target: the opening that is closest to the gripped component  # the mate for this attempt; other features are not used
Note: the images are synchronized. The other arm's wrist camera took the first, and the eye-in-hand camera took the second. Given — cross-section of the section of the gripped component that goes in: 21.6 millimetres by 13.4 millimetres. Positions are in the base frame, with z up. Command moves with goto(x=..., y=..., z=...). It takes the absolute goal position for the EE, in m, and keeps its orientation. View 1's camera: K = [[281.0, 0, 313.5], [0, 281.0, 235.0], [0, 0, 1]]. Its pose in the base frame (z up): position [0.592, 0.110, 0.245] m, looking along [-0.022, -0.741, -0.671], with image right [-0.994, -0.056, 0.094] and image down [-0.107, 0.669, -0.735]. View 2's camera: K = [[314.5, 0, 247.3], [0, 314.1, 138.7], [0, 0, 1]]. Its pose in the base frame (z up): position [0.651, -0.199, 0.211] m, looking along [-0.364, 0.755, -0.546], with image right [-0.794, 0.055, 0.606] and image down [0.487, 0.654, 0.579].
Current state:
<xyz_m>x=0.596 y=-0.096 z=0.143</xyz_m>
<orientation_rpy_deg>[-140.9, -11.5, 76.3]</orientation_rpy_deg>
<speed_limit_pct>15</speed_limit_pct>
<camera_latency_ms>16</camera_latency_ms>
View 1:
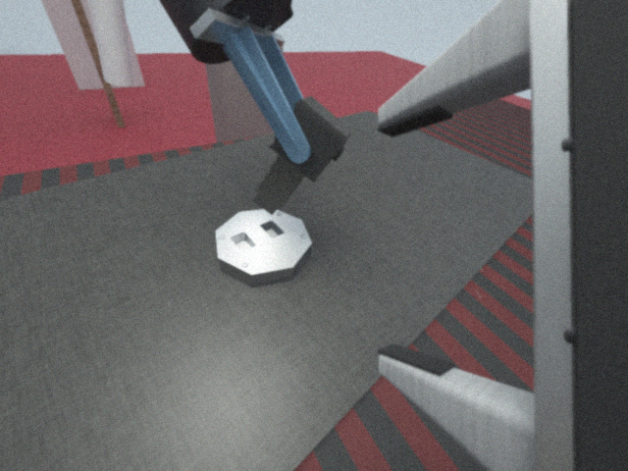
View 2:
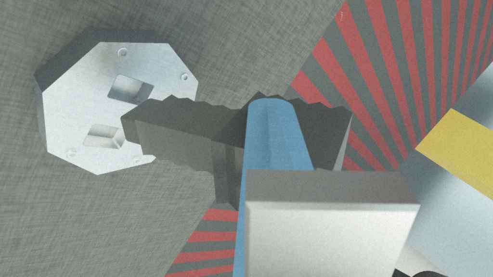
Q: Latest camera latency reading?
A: 16 ms

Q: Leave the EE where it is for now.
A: goto(x=0.596, y=-0.096, z=0.143)
